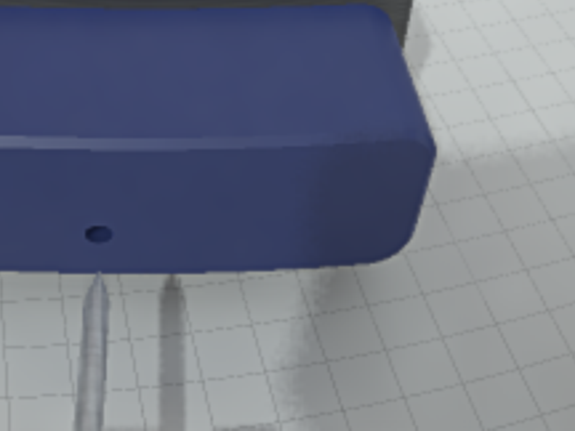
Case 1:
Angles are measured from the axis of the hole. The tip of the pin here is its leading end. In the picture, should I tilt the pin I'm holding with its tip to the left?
Yes
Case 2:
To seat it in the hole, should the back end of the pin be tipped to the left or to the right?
right
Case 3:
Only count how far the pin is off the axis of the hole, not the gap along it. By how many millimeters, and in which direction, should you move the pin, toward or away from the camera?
7.2 mm away from the camera
